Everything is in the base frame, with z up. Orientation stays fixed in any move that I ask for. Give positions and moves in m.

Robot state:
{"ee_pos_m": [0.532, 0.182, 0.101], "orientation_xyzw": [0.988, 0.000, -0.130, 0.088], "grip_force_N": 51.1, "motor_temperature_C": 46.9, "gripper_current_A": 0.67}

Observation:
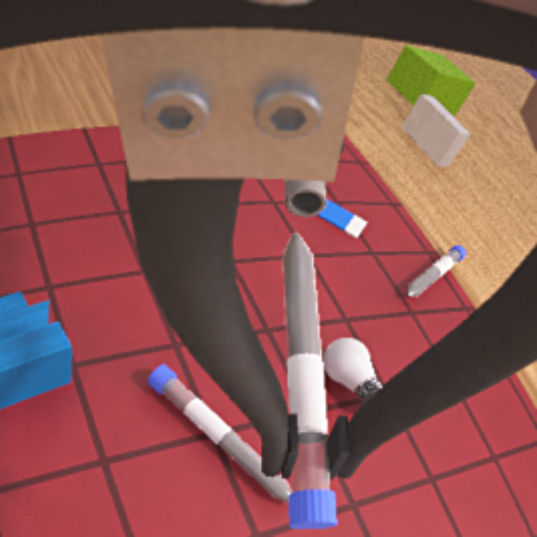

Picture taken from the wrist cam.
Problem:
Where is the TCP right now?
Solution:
[0.532, 0.182, 0.101]
